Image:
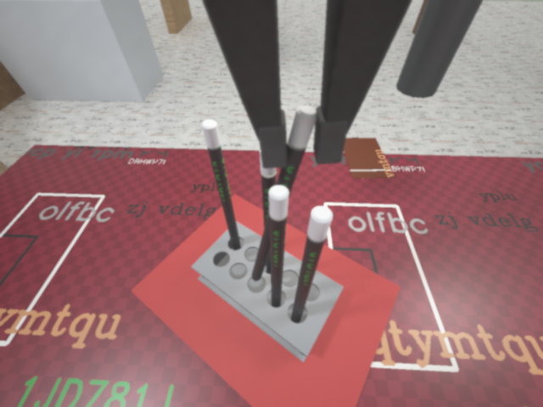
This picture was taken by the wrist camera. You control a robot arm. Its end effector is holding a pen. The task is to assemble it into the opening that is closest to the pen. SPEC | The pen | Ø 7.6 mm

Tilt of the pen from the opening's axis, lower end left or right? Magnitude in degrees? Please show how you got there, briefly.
Lower end at [254, 281]
50 mm back along its center line: [265, 248]
If it were straight, that would be at [250, 248]
The difference has a component of 14.9 px right
At about 1.62 px/mm, that's 14.9 / 1.62 = 9.2 mm
Its top leans asin(9.2 / 50) = 11° that way, so its lower end points left
Final answer: left, 11°
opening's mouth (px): [256, 283]
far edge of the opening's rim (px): [255, 275]
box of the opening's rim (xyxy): [247, 275, 265, 293]
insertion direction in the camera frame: [0.01, 0.64, 0.77]
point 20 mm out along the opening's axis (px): [255, 273]
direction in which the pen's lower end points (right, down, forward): [-0.18, 0.65, 0.74]
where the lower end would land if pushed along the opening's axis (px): [255, 283]
